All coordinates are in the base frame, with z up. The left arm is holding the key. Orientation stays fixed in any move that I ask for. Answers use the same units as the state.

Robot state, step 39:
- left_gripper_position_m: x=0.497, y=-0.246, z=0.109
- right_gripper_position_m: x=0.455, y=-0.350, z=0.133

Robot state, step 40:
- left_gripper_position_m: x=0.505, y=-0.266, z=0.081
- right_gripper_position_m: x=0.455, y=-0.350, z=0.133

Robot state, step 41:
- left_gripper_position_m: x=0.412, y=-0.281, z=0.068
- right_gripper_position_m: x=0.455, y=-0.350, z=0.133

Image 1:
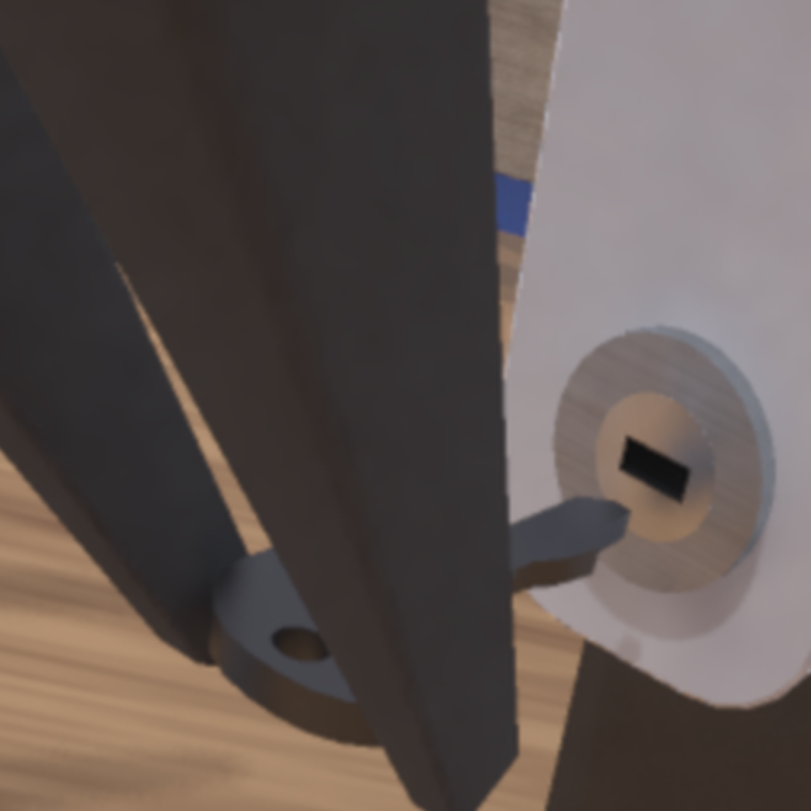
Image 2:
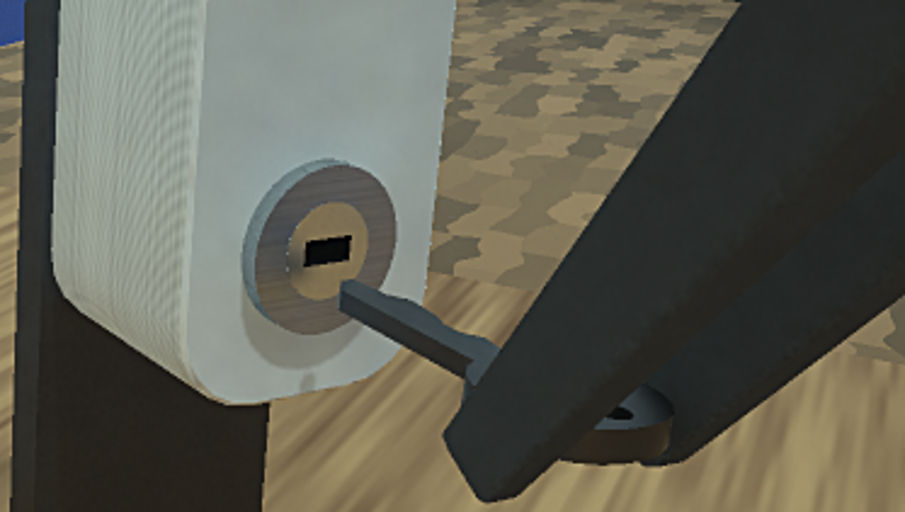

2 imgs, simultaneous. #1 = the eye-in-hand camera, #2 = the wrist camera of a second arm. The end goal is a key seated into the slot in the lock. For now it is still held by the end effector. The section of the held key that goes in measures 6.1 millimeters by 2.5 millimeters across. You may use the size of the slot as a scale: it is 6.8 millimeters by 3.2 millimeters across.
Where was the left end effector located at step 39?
x=0.497, y=-0.246, z=0.109
